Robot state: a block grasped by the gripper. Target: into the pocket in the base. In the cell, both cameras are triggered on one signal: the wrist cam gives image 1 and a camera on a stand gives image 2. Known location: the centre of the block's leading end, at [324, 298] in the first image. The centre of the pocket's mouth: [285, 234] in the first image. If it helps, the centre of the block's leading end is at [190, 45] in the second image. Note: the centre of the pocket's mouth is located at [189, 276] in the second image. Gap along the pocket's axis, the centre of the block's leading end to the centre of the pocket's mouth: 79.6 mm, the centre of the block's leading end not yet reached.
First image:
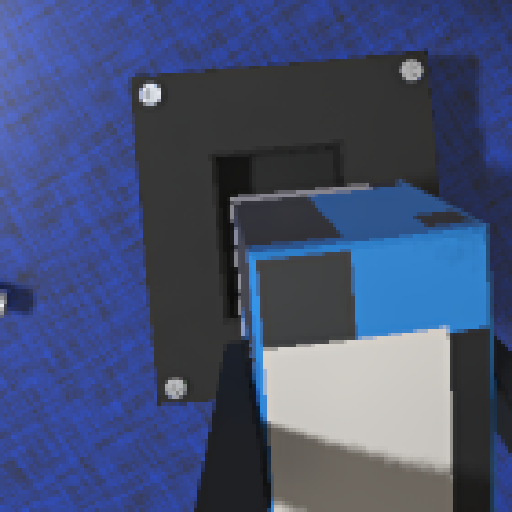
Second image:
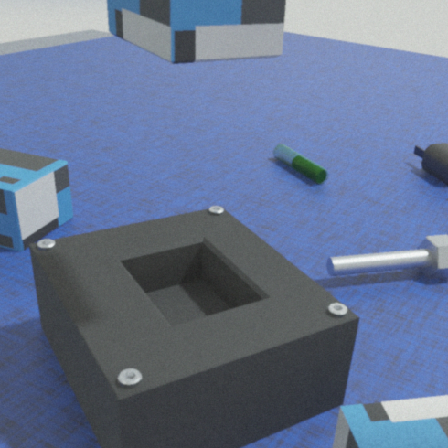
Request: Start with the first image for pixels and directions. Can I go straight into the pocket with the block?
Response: Yes. It's lined up and straight, so guide it straight in.
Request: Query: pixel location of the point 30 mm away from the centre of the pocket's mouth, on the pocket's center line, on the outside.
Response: [297, 253]
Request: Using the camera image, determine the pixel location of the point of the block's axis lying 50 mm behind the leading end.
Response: [369, 375]
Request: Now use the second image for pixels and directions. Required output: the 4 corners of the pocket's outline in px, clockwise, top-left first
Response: [119, 257], [202, 238], [264, 296], [172, 323]
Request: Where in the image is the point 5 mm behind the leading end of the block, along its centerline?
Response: [191, 27]
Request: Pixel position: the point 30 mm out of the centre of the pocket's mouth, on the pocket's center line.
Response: [189, 200]
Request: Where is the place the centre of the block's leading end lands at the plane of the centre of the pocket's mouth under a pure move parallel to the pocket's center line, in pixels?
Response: [189, 276]
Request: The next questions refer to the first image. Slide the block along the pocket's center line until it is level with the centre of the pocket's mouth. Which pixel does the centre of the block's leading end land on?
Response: [285, 234]
